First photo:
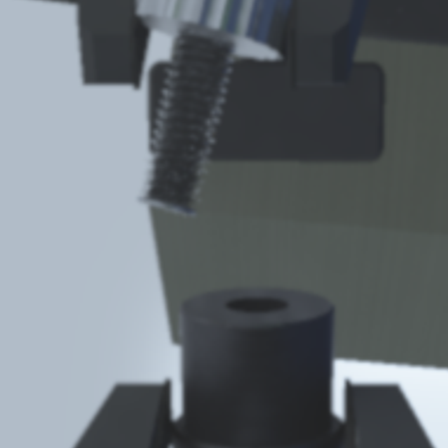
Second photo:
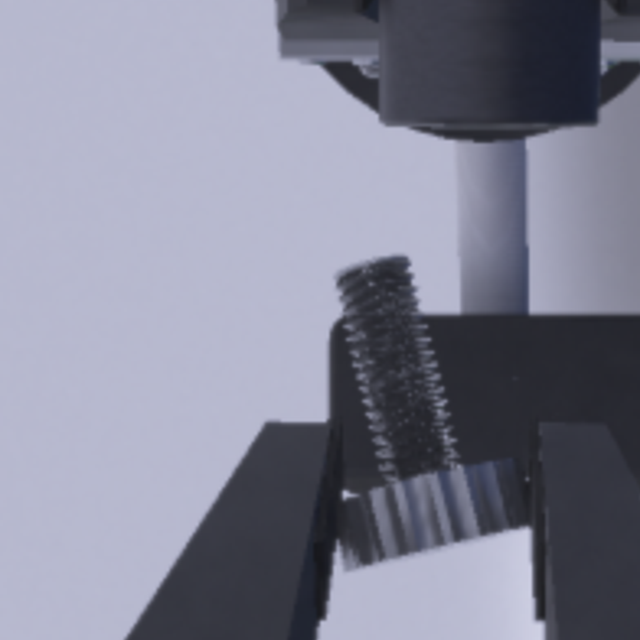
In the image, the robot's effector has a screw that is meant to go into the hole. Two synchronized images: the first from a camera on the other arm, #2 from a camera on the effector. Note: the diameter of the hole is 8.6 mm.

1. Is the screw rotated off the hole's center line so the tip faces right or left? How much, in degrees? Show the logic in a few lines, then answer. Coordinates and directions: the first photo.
Tip at (166, 208)
20 mm back along its center line: (203, 51)
If it were straight, that would be at (161, 44)
The difference has a component of 41.6 px right
At about 8.11 px/mm, that's 41.6 / 8.11 = 5.1 mm
Its tail end leans asin(5.1 / 20) = 15° that way, so its tip points left
Final answer: left, 15°
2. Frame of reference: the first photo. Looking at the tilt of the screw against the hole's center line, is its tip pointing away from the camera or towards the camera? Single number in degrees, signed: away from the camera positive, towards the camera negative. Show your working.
If it were straight, the screw would be seen about 80° from end-on
It's seen about 91° from end-on
Its tail end leans 91 - 80 = 11° away from the camera, so its tip points towards the camera
Final answer: -11
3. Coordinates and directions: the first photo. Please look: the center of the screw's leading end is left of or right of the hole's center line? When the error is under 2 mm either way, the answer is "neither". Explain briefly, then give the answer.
Tip at (166, 208), hole at (257, 304)
Gap along the axis ≈ 13.4 mm
Pushed straight in, it lands at (168, 312)
Its miss has a component of 88.2 px left
Scale that way ≈ 7.64 px/mm
Offset = 88.2 / 7.64 = 11.5 mm
Final answer: left
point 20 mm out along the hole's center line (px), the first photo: (256, 151)
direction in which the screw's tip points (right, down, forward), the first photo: [-0.25, 0.96, 0.11]
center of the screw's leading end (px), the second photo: (371, 266)
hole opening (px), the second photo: (489, 126)
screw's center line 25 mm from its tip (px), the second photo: (432, 515)
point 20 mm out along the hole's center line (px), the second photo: (488, 337)
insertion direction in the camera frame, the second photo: [0.00, -0.99, -0.14]
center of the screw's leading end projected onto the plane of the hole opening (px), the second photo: (370, 126)
